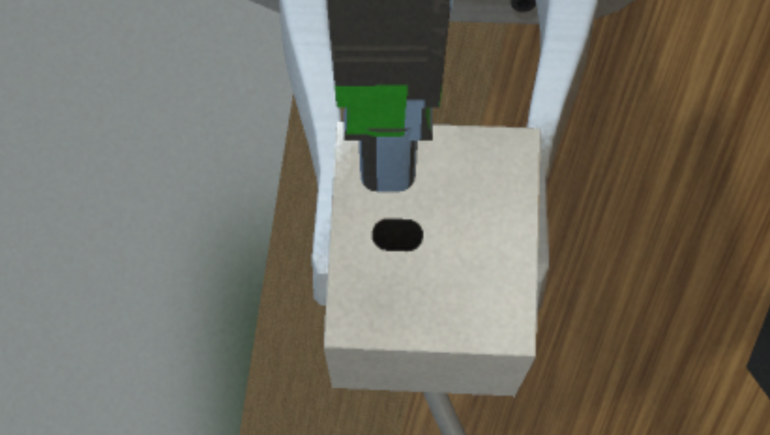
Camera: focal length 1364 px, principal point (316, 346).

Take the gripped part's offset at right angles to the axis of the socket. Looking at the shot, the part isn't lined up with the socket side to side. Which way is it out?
Left
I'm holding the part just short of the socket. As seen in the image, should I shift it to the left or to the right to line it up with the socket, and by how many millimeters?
To the right, 1.3 mm
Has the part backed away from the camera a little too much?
Yes
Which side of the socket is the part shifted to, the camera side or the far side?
The far side, 1.6 mm.
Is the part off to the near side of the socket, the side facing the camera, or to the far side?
far
